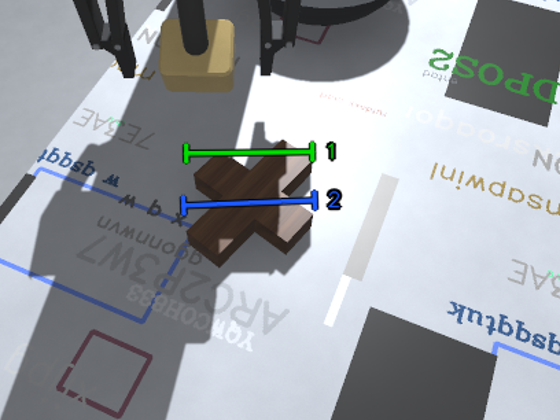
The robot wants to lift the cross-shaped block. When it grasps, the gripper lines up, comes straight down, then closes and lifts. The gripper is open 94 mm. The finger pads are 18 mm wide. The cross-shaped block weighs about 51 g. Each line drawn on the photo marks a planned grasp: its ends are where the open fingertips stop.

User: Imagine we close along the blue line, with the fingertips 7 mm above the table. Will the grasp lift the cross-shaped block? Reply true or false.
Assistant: true
